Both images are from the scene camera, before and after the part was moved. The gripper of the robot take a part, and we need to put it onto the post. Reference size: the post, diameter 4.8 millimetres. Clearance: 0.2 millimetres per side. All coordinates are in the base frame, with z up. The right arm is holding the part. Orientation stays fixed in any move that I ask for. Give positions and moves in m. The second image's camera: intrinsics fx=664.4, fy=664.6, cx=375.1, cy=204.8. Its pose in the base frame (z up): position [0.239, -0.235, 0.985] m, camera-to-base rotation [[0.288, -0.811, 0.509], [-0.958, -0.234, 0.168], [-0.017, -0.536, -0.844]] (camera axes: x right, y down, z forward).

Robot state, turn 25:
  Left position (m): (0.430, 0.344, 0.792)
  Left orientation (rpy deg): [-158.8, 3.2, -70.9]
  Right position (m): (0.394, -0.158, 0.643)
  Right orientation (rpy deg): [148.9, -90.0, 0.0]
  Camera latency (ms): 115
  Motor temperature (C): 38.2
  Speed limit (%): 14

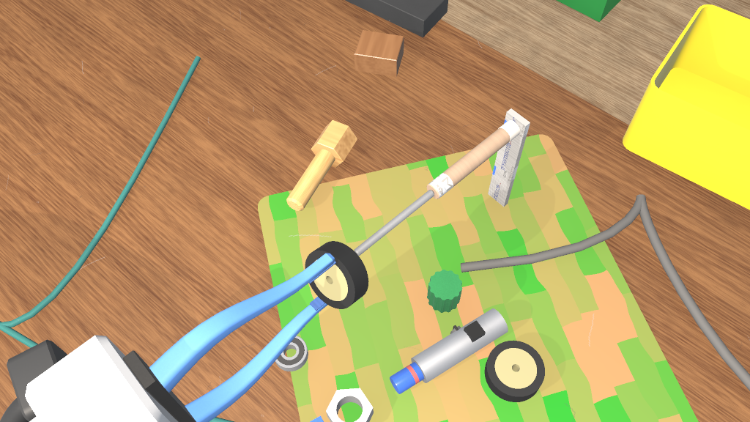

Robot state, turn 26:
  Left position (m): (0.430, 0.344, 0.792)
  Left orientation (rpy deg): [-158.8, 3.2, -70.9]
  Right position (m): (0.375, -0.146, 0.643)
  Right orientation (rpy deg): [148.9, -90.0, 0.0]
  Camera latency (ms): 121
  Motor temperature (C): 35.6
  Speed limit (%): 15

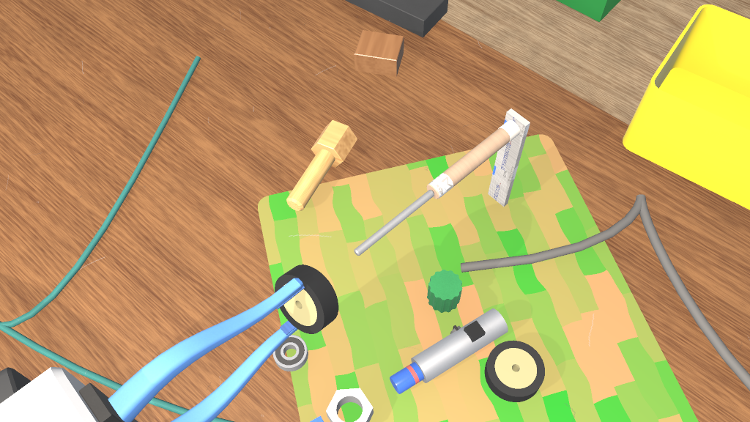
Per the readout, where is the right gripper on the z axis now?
0.643 m

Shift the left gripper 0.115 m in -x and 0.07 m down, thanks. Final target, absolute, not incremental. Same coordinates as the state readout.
(0.315, 0.344, 0.722)
